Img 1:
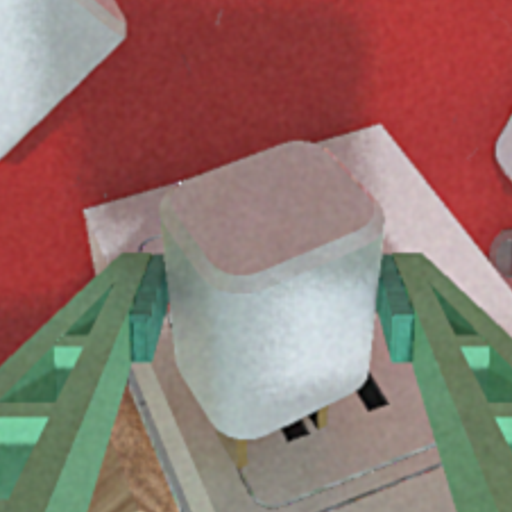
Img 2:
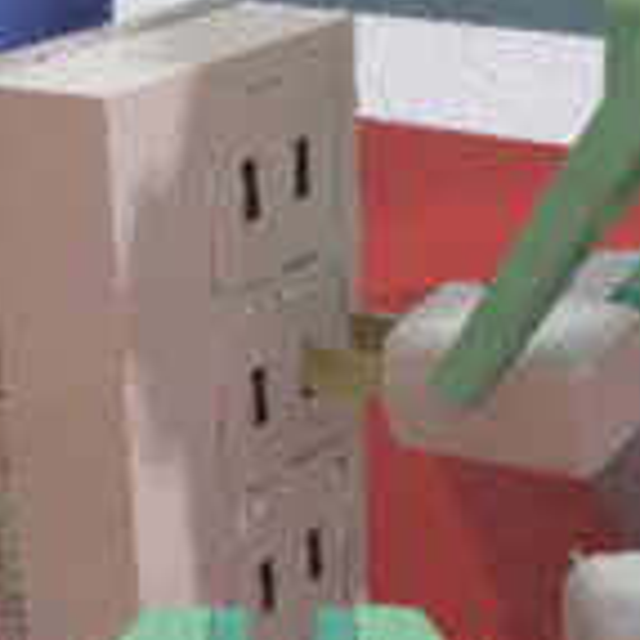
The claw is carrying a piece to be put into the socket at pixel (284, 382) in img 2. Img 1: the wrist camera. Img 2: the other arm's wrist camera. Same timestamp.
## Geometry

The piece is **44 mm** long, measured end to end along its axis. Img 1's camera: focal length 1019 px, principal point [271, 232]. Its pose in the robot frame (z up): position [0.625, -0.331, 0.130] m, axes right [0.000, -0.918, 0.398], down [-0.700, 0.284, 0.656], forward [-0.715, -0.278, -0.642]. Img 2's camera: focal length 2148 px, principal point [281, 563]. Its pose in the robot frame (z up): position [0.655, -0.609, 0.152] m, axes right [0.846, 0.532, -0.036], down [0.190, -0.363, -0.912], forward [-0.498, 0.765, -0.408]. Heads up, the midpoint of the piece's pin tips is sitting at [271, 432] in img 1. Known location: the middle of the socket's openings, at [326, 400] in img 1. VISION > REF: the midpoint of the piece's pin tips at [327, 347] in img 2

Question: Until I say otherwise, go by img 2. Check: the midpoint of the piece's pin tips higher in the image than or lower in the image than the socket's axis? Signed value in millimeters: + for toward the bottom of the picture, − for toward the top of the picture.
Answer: -5.9
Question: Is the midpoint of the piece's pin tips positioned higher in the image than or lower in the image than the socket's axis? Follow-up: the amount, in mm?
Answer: Higher, 5.9 mm
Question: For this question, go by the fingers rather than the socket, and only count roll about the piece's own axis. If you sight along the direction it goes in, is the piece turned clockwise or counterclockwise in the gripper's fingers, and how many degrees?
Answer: Counterclockwise, 30 degrees
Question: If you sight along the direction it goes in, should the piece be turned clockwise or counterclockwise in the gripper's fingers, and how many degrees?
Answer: Clockwise, 30 degrees
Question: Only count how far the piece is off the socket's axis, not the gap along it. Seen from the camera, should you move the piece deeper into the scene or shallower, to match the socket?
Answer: Shallower
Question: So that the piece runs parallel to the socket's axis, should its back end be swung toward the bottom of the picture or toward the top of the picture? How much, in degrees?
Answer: 0 degrees
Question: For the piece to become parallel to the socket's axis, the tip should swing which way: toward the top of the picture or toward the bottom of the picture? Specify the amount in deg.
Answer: 0 degrees
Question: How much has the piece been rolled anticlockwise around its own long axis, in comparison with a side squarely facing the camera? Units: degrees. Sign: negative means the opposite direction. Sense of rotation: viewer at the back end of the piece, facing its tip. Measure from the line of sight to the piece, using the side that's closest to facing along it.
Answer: 28
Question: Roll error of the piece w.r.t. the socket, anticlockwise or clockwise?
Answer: Anticlockwise
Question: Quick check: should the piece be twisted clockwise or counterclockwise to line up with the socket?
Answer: clockwise
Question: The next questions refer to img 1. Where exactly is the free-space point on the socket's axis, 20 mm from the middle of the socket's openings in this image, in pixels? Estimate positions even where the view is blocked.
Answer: [332, 312]
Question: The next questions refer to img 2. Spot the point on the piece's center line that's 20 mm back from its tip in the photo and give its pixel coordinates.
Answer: [452, 367]
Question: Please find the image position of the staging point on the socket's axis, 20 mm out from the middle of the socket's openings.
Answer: [411, 404]
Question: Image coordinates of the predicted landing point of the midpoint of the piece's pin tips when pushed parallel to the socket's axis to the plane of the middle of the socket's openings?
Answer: [320, 345]
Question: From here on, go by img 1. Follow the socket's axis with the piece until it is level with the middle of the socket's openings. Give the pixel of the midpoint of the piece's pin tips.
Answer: [271, 436]
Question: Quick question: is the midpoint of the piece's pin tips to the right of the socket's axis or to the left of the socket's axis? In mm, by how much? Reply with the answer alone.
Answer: Left, 7.7 mm
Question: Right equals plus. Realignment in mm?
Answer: 7.7 mm
